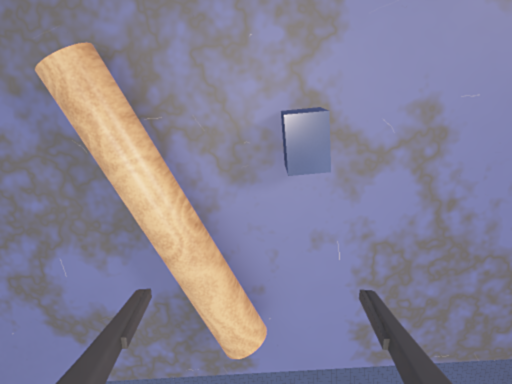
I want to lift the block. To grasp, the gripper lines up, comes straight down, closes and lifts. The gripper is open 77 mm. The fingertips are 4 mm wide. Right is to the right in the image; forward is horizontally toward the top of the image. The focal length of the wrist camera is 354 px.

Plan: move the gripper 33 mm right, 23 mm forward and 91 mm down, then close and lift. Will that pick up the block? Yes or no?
No

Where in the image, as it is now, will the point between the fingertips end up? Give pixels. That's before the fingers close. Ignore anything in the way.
[310, 171]

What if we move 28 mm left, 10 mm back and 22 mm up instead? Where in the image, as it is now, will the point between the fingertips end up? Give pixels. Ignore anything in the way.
[168, 359]

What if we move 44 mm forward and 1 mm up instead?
[255, 178]

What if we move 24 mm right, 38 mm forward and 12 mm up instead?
[334, 209]

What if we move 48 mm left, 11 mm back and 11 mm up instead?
[119, 339]
